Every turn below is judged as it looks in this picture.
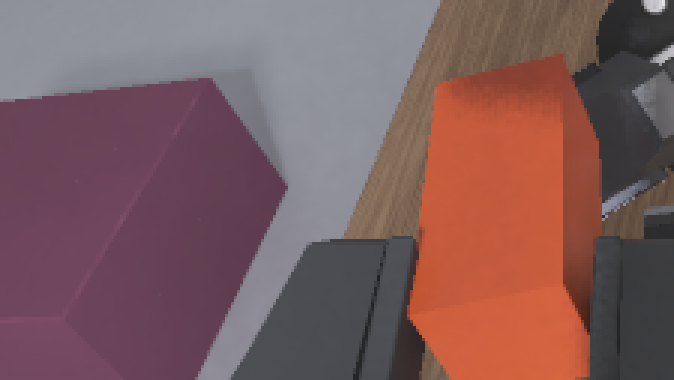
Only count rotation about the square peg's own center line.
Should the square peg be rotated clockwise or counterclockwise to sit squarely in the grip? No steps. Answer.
Clockwise
